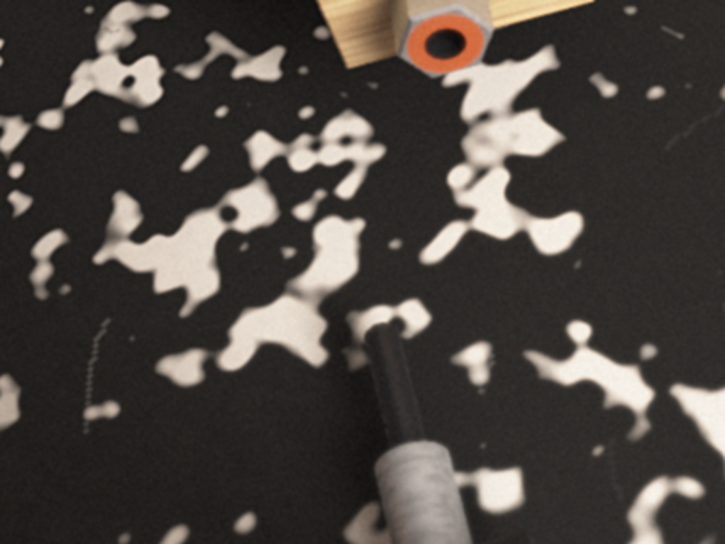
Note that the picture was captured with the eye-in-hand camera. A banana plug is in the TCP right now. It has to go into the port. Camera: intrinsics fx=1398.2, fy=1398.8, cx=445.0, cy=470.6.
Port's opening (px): (445, 44)
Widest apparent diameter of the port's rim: 43 px
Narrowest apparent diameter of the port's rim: 32 px
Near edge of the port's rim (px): (444, 27)
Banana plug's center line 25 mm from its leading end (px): (425, 518)
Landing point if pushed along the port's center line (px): (363, 178)
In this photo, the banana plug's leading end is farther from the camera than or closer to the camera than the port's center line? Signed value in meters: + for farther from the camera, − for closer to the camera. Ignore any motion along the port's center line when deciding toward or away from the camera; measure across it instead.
0.0202
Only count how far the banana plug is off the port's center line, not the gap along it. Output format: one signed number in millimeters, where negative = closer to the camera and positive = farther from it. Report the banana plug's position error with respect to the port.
20.2
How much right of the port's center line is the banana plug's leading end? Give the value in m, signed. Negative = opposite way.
-0.0113
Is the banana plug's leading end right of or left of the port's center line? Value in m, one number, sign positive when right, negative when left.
-0.0113
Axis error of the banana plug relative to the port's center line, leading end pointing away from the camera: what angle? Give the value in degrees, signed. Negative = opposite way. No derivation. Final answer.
1
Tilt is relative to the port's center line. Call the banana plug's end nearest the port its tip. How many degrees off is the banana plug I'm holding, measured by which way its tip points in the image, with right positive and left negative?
-6°
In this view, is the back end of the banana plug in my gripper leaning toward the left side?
No
